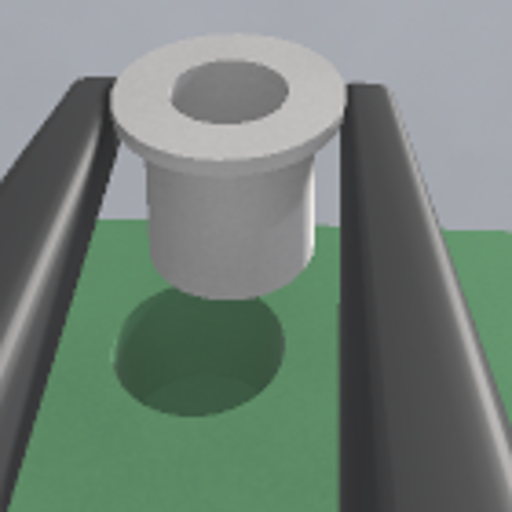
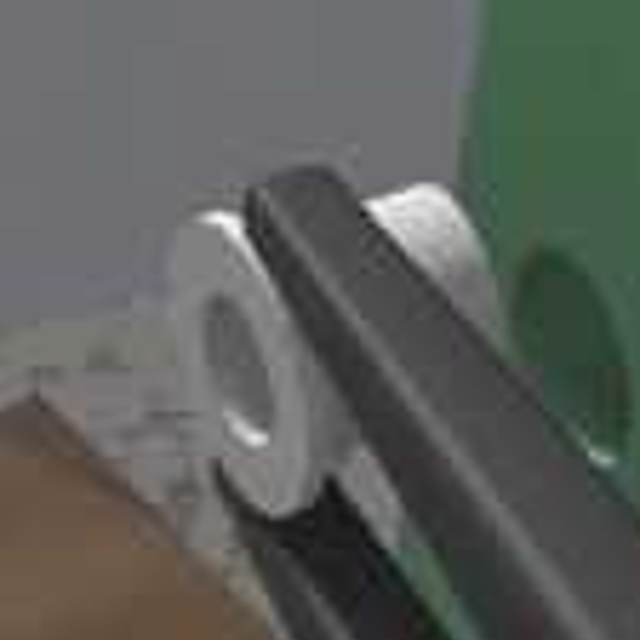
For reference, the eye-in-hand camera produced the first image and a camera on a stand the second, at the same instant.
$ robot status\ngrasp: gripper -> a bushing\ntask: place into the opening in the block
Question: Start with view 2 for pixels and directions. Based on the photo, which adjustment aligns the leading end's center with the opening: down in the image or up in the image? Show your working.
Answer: Leading end at [451, 294], opening at [571, 356]
Gap along the axis ≈ 7.5 mm
Pushed straight in, it lands at [527, 265]
Its miss has a component of 100.2 px up in the image
Scale that way ≈ 11.81 px/mm
Offset = 100.2 / 11.81 = 8.5 mm
Final answer: down

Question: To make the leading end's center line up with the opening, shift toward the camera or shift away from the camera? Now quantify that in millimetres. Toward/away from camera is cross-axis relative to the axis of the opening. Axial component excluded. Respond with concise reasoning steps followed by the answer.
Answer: View 2: leading end at [451, 294], opening at [571, 356]
View 1: leading end at [232, 242], opening at [198, 345]
Let g be the gap along the axis, d the offset away from view 2's camera, and s the offset downward in view 2
s ≈ -8.5 mm
In view 2 it looks 7.8 mm out along the axis: 0.9 g + 0.43 d = 7.8
In view 1 it looks 4.3 mm across the axis (right is positive): -0.71 d - 0.71 s = 4.3
Solving: g = 7.5 mm, d = 2.4 mm
Final answer: 2.4 mm toward

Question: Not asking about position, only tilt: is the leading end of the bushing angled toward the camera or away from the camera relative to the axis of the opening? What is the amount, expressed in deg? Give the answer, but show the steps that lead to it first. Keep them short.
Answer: If it were straight, the bushing would be seen about 66° from end-on
It's seen about 67° from end-on
Its tail end leans 67 - 66 = 1° away from the camera, so its leading end points toward the camera
Final answer: 1 deg toward

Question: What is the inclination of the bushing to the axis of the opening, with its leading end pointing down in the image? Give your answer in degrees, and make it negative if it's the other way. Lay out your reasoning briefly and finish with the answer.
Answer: Leading end at [451, 294]
20 mm back along its center line: [242, 367]
If it were straight, that would be at [245, 373]
The difference has a component of 6.6 px up in the image
At about 11.94 px/mm, that's 6.6 / 11.94 = 0.6 mm
Its tail end leans asin(0.6 / 20) = 2° that way, so its leading end points down in the image
Final answer: 2

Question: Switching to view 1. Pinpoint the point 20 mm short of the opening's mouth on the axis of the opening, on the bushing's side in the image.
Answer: [193, 201]

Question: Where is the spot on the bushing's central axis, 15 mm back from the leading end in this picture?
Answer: [229, 132]

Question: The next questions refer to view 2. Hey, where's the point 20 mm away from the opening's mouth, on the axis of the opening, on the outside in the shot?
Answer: [367, 434]

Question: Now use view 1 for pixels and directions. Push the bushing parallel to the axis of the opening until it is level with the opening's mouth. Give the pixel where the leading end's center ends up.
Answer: [233, 292]

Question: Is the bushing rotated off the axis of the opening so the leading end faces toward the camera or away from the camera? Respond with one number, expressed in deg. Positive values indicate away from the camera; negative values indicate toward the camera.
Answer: -2
